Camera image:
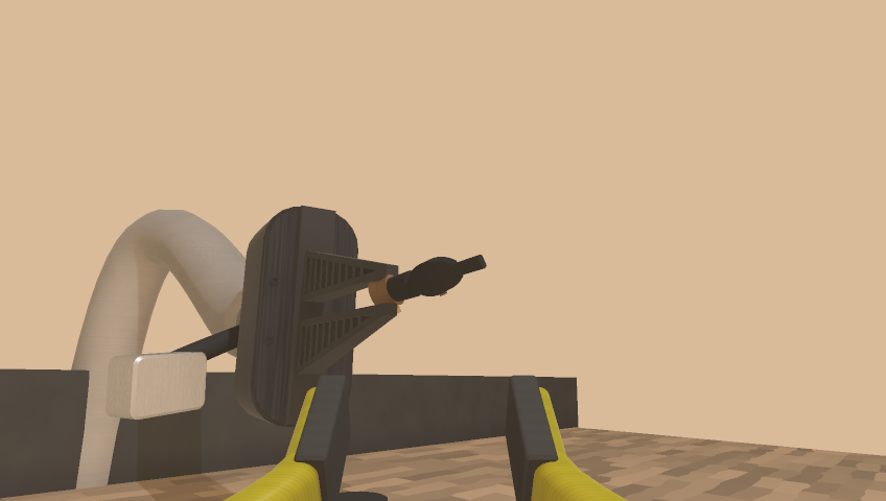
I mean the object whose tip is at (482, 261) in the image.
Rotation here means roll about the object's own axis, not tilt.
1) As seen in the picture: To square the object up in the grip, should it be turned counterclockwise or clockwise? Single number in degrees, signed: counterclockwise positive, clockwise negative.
-29
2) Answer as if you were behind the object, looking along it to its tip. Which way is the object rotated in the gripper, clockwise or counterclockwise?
Clockwise
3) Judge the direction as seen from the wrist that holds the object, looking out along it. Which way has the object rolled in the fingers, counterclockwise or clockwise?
Clockwise
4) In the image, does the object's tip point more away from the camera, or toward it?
Toward
